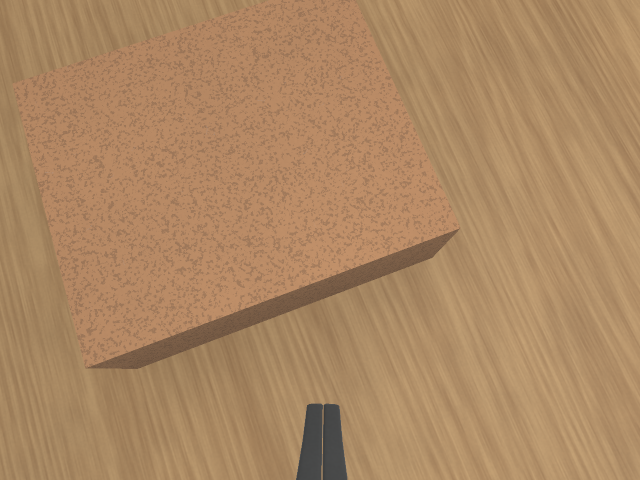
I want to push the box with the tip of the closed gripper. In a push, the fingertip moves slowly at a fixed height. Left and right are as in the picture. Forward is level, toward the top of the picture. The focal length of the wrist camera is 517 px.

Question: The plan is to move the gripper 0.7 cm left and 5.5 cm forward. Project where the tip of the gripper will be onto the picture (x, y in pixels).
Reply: (297, 213)

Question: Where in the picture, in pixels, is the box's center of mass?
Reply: (238, 177)

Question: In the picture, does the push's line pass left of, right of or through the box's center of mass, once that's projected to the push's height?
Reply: Right of it

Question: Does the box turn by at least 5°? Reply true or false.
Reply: true

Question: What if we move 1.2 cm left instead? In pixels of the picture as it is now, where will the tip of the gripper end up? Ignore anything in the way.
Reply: (277, 414)

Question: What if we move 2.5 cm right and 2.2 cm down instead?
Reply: (407, 408)
